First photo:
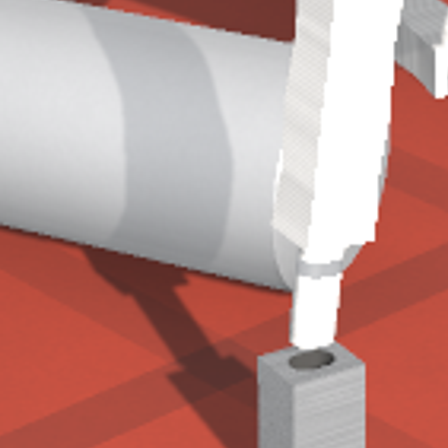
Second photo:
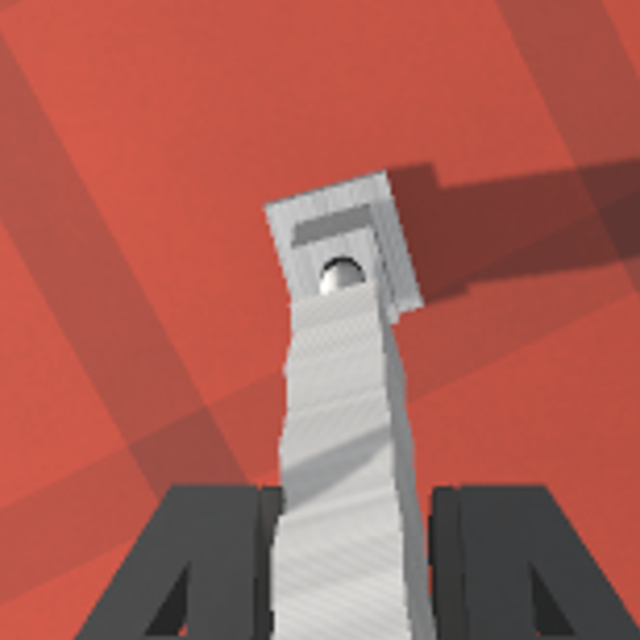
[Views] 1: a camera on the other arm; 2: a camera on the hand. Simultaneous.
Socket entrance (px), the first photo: (311, 360)
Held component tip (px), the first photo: (310, 339)
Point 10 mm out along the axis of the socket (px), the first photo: (311, 262)
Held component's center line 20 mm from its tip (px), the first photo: (333, 136)
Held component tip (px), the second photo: (345, 290)
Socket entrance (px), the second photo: (345, 285)
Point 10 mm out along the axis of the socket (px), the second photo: (346, 314)
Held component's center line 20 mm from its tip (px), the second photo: (349, 388)
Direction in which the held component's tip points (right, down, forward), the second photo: [0.00, -0.30, 0.95]
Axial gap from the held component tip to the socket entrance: 2 mm
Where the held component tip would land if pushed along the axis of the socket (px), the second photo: (345, 284)
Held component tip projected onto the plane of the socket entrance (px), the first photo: (310, 360)

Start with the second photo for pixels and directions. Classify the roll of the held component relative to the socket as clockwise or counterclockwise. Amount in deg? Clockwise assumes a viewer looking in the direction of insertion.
0°

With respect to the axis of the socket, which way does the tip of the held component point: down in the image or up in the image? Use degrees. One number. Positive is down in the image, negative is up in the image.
-6

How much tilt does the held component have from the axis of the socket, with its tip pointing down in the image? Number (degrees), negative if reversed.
-6

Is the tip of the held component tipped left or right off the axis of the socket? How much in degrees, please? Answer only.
0°

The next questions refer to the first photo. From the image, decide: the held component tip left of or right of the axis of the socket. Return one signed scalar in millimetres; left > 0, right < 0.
0
